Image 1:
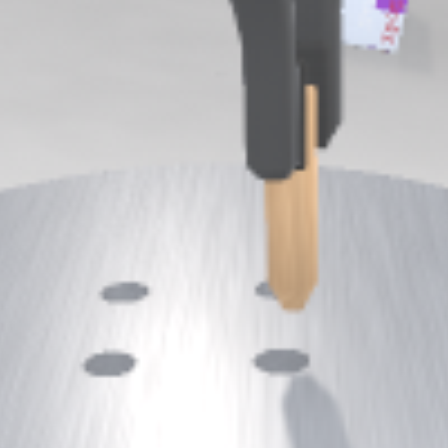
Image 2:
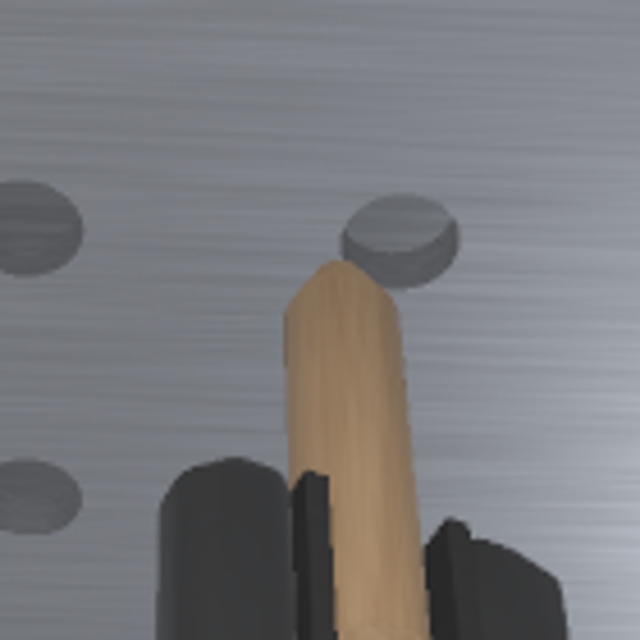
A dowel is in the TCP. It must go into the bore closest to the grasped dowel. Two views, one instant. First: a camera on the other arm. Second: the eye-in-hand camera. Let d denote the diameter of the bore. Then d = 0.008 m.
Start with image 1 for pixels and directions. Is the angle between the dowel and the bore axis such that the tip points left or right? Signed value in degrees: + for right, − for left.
0

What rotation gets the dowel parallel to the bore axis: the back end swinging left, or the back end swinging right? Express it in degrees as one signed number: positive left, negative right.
0

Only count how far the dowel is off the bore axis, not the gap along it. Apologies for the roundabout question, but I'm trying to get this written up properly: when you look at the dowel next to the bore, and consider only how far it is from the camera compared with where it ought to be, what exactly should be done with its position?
Move it closer to the camera

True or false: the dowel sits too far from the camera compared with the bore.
True

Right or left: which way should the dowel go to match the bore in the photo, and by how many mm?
Left, 2 mm

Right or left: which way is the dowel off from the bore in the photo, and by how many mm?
Right, 2 mm
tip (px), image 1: (293, 307)
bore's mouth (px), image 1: (281, 361)
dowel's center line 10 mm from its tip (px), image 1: (291, 244)
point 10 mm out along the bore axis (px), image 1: (279, 298)
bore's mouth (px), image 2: (400, 243)
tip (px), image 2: (338, 278)
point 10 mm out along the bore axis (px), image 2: (409, 340)
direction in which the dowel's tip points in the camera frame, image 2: [0.01, -0.69, 0.73]
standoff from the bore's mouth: 6 mm
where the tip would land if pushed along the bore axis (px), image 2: (334, 218)
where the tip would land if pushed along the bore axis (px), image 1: (294, 346)

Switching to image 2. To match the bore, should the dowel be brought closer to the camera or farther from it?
Farther

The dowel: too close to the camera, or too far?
Too close
